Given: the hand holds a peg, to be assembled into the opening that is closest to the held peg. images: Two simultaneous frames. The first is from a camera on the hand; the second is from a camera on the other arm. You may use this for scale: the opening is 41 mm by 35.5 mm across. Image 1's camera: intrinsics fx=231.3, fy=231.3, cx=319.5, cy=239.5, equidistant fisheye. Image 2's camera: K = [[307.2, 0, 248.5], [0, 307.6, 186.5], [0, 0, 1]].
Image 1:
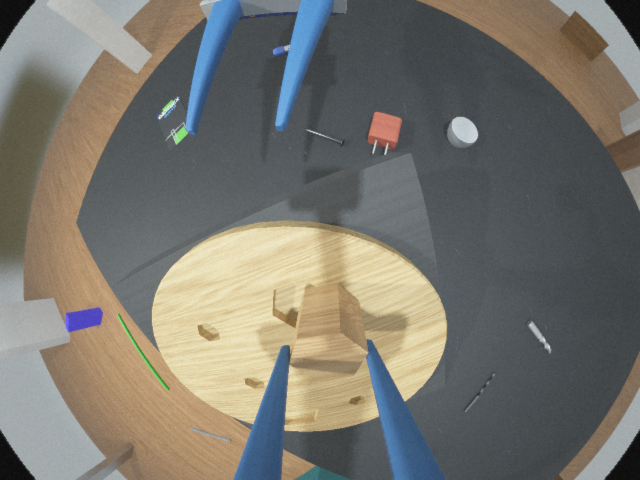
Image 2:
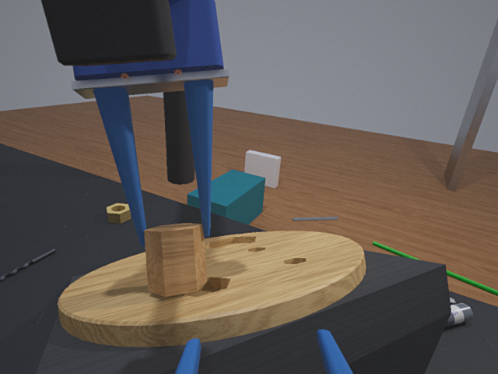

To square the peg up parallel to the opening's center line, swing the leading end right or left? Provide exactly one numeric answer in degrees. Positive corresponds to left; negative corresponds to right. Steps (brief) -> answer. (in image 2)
Leading end at [178, 286]
30 mm back along its center line: [175, 243]
If it were straight, that would be at [172, 243]
The difference has a component of 2.9 px right
At about 1.49 px/mm, that's 2.9 / 1.49 = 1.9 mm
Its rear end leans asin(1.9 / 30) = 4° that way, so its leading end points left
Final answer: -4
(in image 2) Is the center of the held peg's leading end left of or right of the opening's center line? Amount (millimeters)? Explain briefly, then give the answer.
Leading end at [178, 286], opening at [203, 286]
Gap along the axis ≈ 2.5 mm
Pushed straight in, it lands at [179, 289]
Its miss has a component of 25.2 px left
Scale that way ≈ 1.47 px/mm
Offset = 25.2 / 1.47 = 17.1 mm
Final answer: left, 17.1 mm
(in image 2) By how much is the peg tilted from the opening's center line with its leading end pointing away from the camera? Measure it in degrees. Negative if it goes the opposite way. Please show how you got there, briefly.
If it were straight, the peg would be seen about 74° from end-on
It's seen about 73° from end-on
Its rear end leans 74 - 73 = 1° towards the camera, so its leading end points away from the camera
Final answer: 1
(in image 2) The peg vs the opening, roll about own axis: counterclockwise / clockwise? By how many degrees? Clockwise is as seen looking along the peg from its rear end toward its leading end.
clockwise, 7°
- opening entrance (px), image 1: [300, 306]
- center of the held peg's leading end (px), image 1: [328, 309]
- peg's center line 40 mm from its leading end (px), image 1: [327, 358]
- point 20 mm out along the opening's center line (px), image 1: [299, 327]
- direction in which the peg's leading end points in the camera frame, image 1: [0.04, -0.35, 0.93]
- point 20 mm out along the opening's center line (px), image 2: [200, 257]
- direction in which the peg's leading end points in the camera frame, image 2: [0.07, 1.00, 0.01]
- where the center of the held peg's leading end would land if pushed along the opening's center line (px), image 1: [328, 307]
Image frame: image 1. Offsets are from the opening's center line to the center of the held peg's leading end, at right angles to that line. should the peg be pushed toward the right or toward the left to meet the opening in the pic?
toward the left
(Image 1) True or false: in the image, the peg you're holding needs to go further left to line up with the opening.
True
